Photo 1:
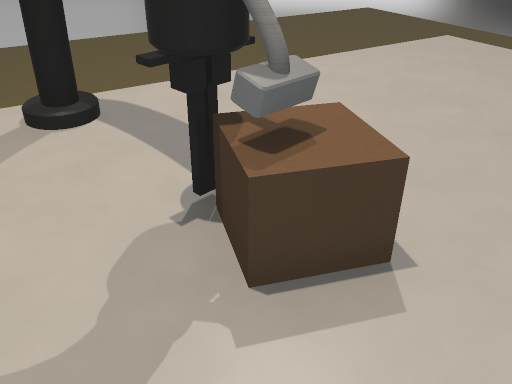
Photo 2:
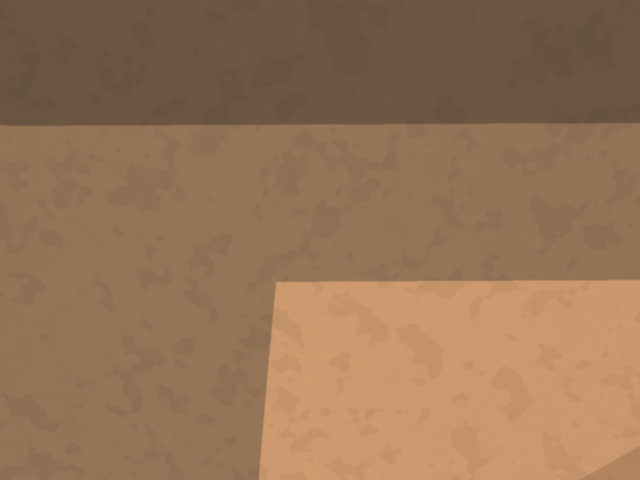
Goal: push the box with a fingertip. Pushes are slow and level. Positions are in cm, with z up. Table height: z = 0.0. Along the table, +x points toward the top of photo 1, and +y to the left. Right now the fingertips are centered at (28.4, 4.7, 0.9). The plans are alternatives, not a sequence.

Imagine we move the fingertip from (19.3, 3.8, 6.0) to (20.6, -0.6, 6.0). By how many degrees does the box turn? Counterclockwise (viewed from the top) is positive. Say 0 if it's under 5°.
11

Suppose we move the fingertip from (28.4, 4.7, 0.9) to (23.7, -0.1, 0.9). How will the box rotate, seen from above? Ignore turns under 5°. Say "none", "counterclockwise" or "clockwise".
counterclockwise

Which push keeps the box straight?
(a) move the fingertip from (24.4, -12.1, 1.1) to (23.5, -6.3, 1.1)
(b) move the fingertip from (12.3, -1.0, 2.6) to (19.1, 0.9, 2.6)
(a)

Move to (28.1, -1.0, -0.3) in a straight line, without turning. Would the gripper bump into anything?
Yes.

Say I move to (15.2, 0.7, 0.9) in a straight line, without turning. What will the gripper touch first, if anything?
The box
